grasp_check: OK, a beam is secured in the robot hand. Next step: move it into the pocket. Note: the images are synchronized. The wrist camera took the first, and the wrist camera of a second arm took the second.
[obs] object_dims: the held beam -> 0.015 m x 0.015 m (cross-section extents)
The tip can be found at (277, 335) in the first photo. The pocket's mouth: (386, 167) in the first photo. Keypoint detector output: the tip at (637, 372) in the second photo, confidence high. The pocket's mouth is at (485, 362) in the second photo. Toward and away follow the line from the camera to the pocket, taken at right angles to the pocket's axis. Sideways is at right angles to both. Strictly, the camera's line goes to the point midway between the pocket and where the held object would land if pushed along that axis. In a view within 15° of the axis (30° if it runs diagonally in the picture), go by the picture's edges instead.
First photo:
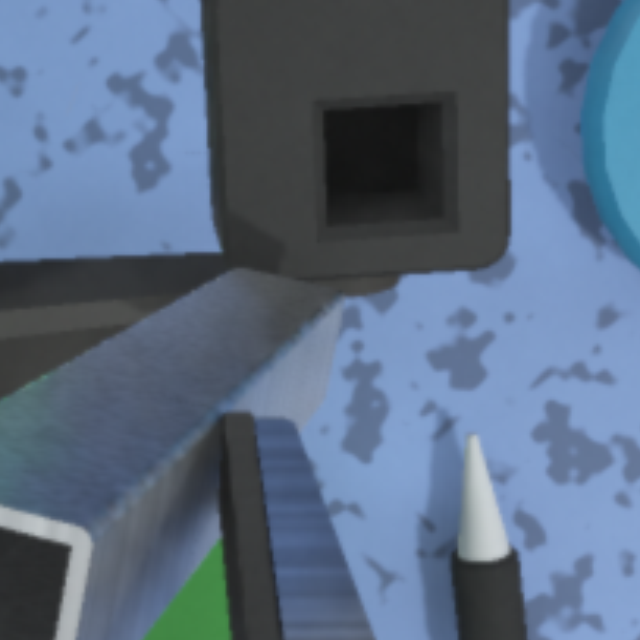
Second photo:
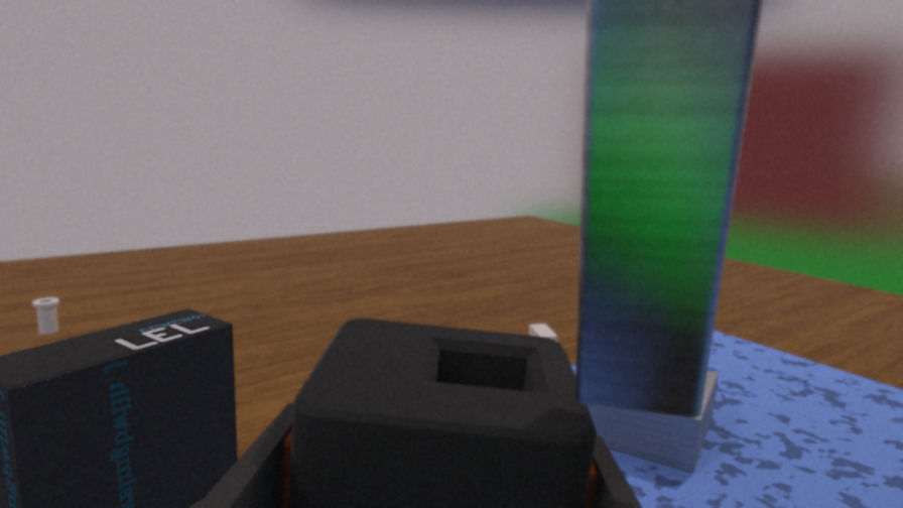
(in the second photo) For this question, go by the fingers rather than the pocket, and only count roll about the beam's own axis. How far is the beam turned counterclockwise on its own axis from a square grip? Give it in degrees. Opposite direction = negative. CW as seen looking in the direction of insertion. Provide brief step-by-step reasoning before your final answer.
Across its tip, its midline runs from (579, 366) to (697, 379)
Square in the fingers, that would run from (579, 372) to (695, 372)
So it's rolled about 11° clockwise
Final answer: -11
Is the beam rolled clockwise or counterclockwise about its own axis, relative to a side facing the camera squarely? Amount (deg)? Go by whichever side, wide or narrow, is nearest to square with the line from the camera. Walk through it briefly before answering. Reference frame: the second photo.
Across its tip, its midline runs from (579, 366) to (697, 379)
Square to the camera, that would run from (580, 364) to (697, 380)
So it's rolled about 2° counterclockwise
Final answer: Counterclockwise, 2°
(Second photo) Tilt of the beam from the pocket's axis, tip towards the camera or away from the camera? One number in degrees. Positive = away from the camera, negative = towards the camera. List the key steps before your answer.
If it were straight, the beam would be seen about 69° from end-on
It's seen about 52° from end-on
Its back end leans 69 - 52 = 17° towards the camera, so its tip points away from the camera
Final answer: 17
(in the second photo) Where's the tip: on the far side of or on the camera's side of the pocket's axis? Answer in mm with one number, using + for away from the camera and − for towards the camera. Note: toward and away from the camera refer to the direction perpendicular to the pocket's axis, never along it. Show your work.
The second photo: tip at (637, 372), pocket at (485, 362)
The first photo: tip at (277, 335), pocket at (386, 167)
Let g be the gap along the axis, d the offset away from the second photo's camera, and s the offset to the right in the second photo
s ≈ 21.7 mm
In the second photo it looks 1.3 mm out along the axis: 0.93 g + 0.38 d - 0.04 s = 1.3
In the first photo it looks -24.1 mm across the axis (right is positive): 0.67 d - 0.74 s = -24.1
Solving: g = 7.2 mm, d = -12.0 mm
Final answer: -12.0
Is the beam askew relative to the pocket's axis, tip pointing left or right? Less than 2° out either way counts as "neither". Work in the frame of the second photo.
Right
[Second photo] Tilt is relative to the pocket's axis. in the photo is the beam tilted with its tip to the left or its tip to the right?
right
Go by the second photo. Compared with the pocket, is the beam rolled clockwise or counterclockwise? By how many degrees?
Clockwise, 13°
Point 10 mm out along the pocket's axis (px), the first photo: (399, 183)
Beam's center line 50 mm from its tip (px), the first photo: (190, 412)
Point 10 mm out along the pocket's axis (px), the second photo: (492, 303)
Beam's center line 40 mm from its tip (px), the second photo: (663, 63)
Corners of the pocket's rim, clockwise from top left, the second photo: (440, 340), (528, 350), (537, 388), (434, 377)
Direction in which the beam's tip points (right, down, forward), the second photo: [0.07, 0.88, 0.46]
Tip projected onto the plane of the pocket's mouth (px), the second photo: (628, 422)
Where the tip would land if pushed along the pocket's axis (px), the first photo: (272, 319)
